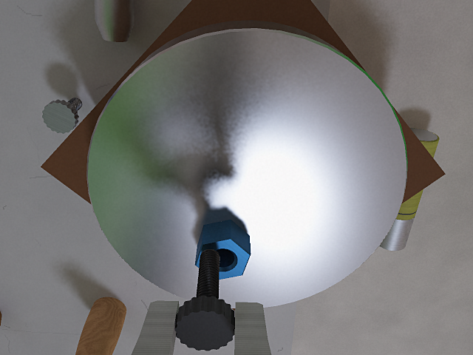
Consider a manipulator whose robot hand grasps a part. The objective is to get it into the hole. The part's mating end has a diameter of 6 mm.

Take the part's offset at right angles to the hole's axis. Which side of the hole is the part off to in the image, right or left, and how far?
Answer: Left, 4 mm
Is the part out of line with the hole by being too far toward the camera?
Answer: Yes
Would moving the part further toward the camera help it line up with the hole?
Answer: No
